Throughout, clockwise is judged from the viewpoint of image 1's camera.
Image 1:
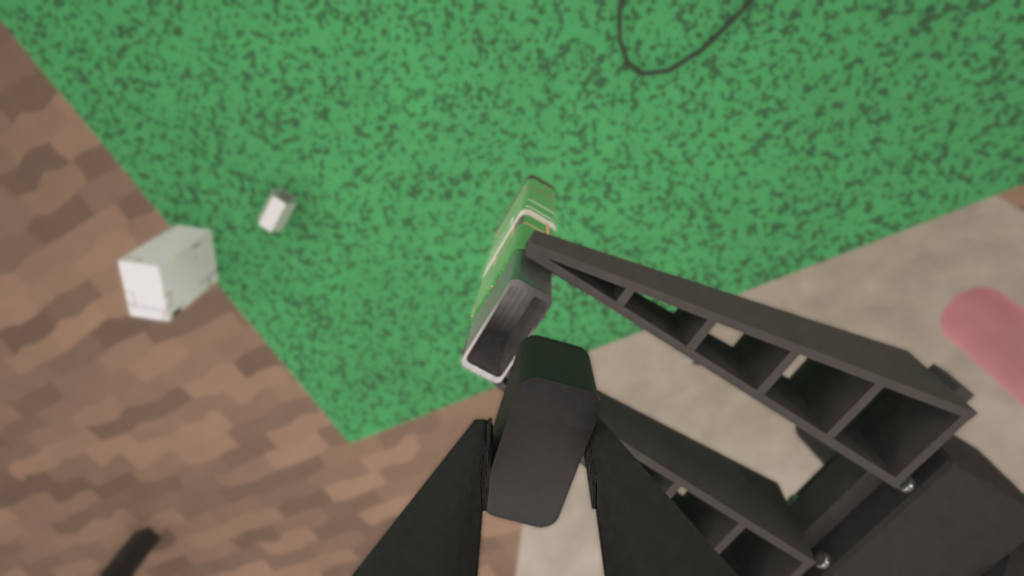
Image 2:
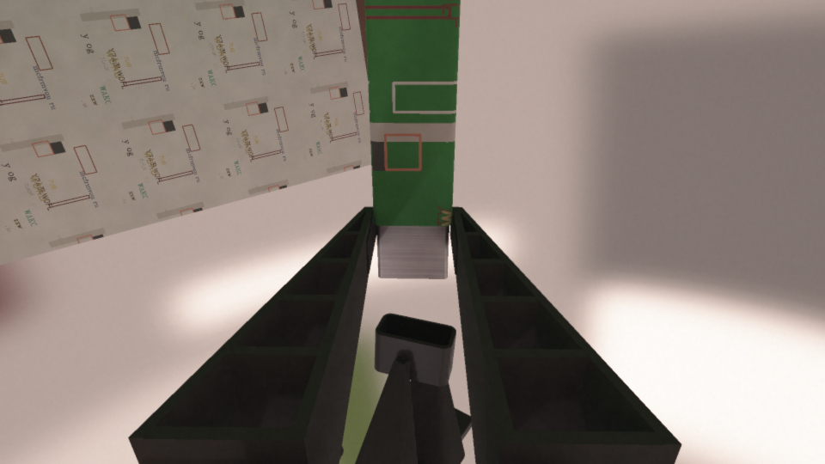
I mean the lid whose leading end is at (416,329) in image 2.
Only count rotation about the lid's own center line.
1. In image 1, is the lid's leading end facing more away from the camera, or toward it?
away
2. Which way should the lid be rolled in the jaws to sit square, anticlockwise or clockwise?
anticlockwise
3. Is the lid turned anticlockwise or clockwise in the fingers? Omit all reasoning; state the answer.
clockwise
